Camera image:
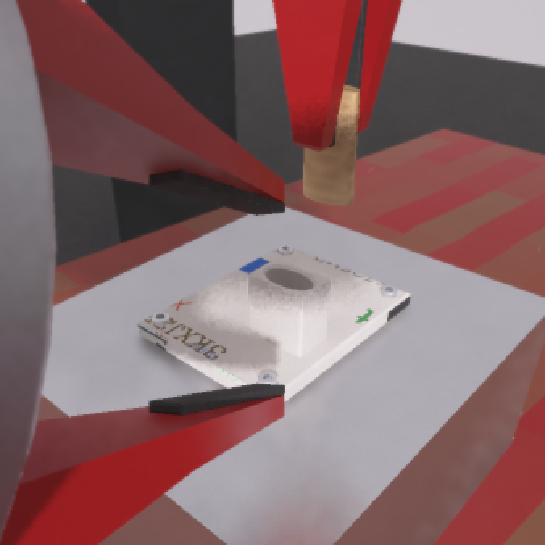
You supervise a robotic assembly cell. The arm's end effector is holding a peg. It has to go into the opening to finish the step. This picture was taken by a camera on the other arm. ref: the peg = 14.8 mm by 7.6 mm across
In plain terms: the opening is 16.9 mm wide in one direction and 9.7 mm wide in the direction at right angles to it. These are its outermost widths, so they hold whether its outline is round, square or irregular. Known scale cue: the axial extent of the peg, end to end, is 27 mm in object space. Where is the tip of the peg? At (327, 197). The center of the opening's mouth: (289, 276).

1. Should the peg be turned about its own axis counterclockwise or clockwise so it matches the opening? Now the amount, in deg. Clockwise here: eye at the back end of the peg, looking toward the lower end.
Clockwise, 2°
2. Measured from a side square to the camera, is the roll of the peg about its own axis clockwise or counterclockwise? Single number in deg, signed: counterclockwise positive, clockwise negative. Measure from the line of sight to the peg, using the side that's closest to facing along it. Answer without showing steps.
-33
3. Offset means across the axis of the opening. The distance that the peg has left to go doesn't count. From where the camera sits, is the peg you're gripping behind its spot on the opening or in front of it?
In front
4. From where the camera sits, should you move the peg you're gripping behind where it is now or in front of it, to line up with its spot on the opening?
Behind
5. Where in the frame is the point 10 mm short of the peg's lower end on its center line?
(329, 160)
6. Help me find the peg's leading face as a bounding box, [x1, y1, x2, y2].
[303, 190, 353, 205]
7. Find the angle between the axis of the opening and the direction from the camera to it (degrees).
60°
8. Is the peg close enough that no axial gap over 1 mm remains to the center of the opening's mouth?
No
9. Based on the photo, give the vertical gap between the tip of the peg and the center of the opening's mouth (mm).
29.0 mm
